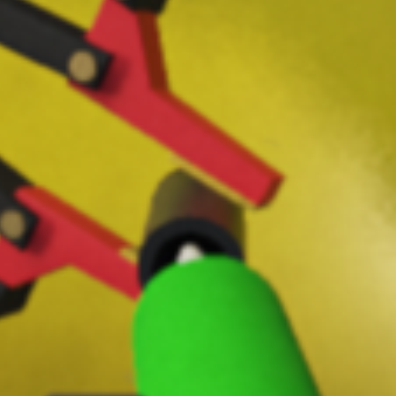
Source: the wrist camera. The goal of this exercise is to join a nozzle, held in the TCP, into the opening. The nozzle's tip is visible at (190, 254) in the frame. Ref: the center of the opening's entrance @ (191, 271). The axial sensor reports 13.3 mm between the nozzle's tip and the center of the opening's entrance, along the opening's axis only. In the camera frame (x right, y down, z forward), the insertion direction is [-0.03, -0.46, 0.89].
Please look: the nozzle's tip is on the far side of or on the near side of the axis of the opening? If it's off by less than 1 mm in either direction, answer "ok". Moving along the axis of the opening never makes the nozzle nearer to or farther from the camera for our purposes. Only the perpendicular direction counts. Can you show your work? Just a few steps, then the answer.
Tip at (190, 254), opening at (191, 271)
Gap along the axis ≈ 13.3 mm
Pushed straight in, it lands at (192, 229)
Its miss has a component of 41.7 px to the near side
Scale that way ≈ 6.25 px/mm
Offset = 41.7 / 6.25 = 6.7 mm
=> near side
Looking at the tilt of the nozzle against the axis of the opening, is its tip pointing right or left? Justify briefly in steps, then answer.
Tip at (190, 254)
30 mm back along its center line: (208, 326)
If it were straight, that would be at (181, 325)
The difference has a component of 26.4 px right
At about 8.06 px/mm, that's 26.4 / 8.06 = 3.3 mm
Its tail end leans asin(3.3 / 30) = 6° that way, so its tip points left
=> left
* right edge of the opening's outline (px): (231, 276)
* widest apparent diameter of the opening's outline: 80 px
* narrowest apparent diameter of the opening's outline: 77 px
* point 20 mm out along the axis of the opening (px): (186, 313)
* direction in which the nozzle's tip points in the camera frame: [-0.14, -0.47, 0.87]
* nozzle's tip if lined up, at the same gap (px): (188, 298)
